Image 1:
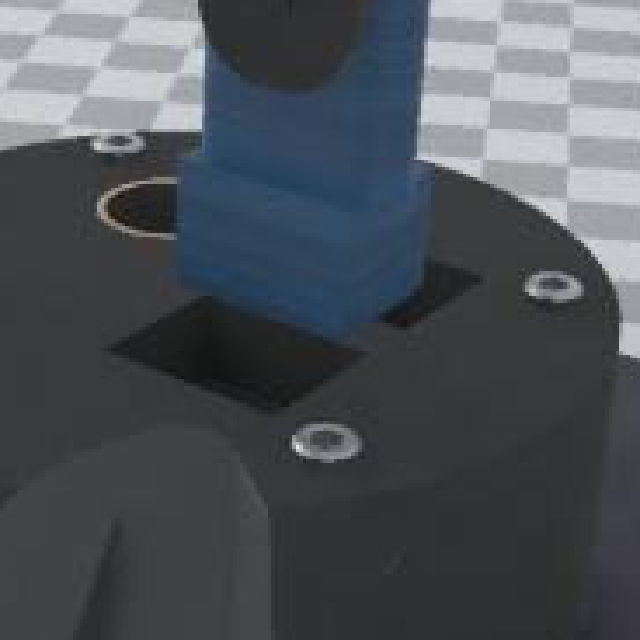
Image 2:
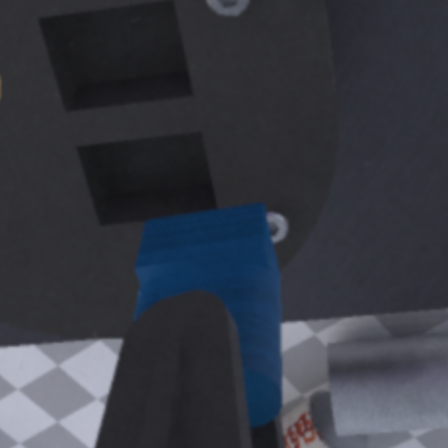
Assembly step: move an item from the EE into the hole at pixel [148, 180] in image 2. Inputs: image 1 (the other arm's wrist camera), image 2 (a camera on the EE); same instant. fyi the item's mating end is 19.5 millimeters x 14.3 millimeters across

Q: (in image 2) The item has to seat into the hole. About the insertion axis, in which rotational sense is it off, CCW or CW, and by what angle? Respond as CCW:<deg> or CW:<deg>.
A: CCW:2
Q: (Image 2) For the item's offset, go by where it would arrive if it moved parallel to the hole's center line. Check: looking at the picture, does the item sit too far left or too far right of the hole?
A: Too far right
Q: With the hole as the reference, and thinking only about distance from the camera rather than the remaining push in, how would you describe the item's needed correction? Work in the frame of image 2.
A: Closer to the camera
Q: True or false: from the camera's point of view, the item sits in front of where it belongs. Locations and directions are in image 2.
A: False
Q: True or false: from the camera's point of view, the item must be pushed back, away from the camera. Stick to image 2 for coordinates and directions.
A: False
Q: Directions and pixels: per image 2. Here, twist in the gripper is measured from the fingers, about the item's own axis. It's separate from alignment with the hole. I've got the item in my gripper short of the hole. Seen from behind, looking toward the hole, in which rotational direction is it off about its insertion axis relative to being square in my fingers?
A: Clockwise
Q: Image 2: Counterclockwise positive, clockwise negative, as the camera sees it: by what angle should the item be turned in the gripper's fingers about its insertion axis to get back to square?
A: 10°
